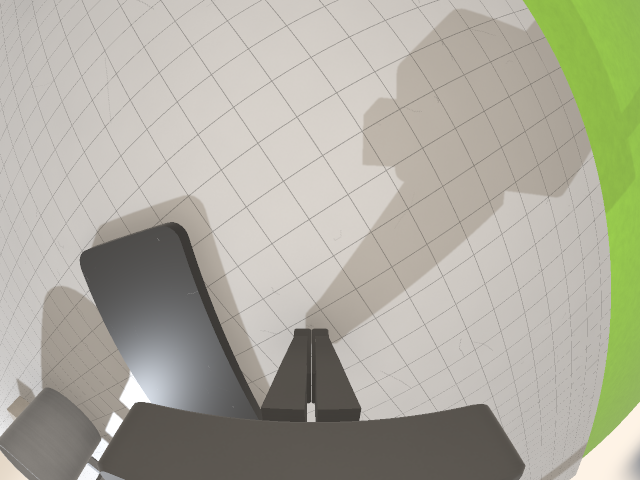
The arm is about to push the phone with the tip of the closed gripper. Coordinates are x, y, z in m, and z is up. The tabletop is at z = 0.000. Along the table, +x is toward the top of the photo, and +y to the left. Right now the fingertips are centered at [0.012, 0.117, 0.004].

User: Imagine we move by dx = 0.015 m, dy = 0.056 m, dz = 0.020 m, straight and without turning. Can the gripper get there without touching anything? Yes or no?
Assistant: Yes

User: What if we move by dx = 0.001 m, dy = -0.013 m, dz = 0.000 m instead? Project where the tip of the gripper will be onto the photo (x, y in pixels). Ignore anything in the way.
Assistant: [339, 341]

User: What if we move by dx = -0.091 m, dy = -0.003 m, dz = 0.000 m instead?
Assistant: [317, 449]

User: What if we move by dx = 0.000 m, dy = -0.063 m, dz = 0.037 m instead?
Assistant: [468, 385]

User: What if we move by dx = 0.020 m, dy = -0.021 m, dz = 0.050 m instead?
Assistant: [381, 383]
